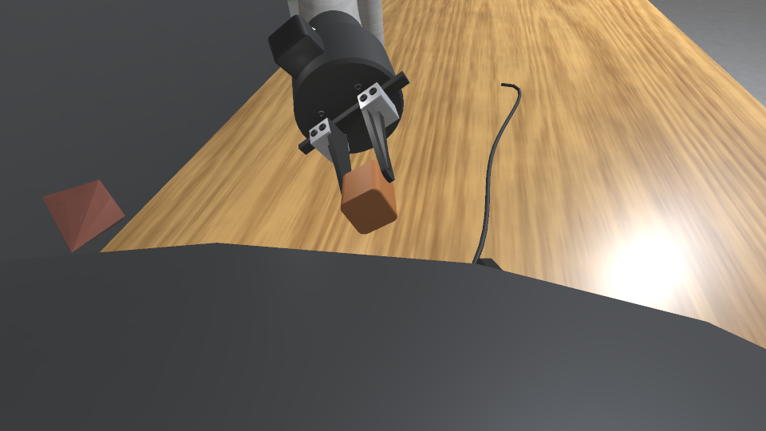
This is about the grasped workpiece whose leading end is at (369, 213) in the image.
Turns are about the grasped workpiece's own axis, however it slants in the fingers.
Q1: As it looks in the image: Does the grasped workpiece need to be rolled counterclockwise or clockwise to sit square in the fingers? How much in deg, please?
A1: 4.7 degrees counterclockwise
